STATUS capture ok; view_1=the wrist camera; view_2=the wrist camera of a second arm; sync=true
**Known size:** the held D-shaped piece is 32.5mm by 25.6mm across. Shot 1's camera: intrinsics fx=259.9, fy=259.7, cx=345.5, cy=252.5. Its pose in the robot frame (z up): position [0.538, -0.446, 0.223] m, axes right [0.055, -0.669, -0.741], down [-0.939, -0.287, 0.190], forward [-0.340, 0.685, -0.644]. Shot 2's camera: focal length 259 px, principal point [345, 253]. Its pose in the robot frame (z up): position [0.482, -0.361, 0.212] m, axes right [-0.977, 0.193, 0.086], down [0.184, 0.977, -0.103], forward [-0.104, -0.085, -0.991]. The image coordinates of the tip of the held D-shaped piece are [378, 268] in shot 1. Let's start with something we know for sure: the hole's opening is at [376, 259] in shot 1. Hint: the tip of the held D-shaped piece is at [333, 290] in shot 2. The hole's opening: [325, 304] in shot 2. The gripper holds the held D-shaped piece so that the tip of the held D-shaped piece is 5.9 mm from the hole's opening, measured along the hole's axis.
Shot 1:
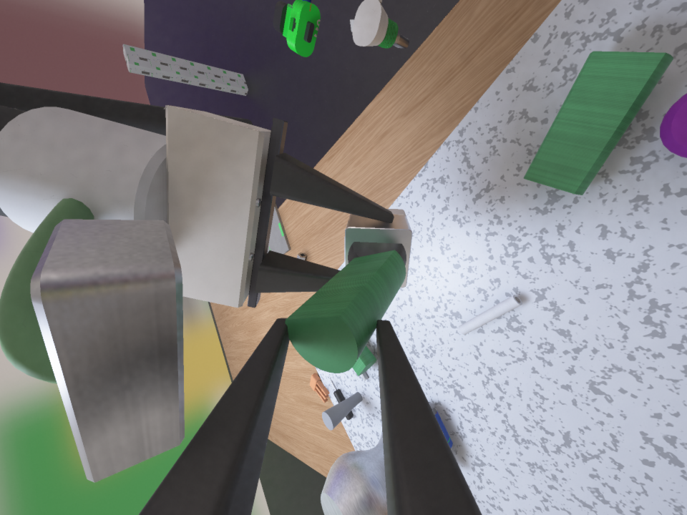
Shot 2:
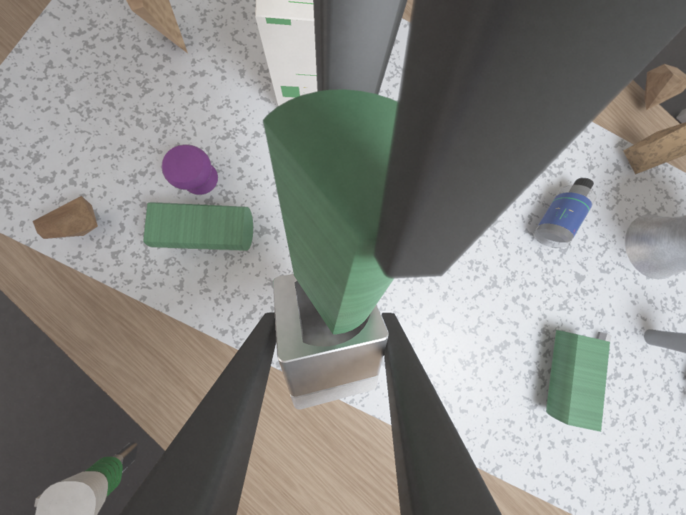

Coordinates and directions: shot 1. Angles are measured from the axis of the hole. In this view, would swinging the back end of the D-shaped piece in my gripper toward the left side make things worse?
Yes
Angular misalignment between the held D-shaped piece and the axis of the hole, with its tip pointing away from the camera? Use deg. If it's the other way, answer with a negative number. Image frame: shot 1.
1.4
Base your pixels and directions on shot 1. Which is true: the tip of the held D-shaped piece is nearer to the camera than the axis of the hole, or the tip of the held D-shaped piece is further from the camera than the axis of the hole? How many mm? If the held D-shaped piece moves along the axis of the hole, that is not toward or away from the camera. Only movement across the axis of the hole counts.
Further, 3.4 mm
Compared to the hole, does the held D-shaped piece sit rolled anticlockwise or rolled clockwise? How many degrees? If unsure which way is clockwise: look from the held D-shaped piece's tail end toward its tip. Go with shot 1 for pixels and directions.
Anticlockwise, 22.6 deg
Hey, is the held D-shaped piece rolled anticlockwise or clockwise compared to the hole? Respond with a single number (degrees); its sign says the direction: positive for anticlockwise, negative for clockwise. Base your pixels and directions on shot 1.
22.6
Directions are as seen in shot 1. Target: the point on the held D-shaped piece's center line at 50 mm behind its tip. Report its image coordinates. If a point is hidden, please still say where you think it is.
[338, 316]
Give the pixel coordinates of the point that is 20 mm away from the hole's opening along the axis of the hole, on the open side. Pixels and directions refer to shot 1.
[376, 275]
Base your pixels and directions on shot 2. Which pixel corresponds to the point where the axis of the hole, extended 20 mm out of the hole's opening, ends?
[323, 268]
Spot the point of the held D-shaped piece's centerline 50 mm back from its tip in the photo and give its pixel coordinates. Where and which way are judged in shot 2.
[346, 210]
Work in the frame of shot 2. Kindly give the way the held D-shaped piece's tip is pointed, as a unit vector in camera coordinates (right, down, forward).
[-0.10, 0.47, 0.88]
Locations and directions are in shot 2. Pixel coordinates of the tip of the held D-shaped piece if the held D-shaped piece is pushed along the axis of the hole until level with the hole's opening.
[333, 299]
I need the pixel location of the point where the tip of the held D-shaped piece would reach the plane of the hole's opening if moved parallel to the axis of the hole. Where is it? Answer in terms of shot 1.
[378, 264]
